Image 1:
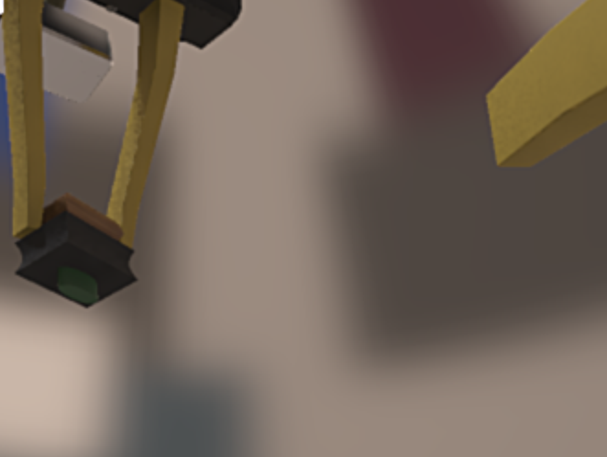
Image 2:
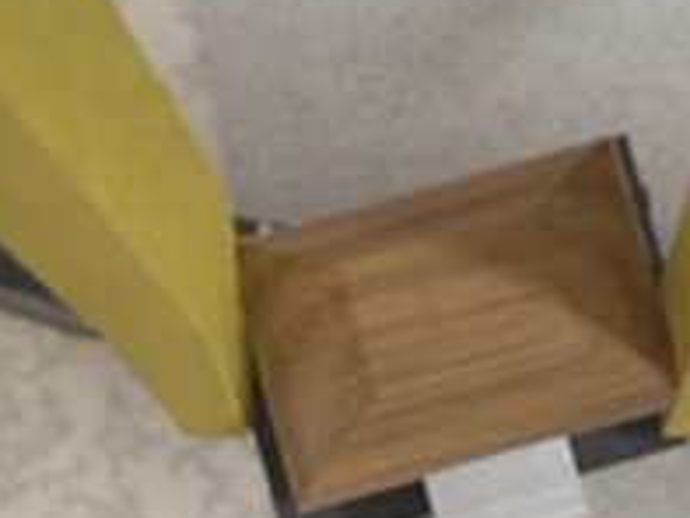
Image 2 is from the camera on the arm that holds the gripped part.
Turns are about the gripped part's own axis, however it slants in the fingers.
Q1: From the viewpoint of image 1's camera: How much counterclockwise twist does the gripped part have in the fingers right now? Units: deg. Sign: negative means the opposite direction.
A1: -16
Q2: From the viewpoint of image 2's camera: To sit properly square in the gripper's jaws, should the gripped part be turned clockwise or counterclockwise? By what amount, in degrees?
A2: clockwise, 16°
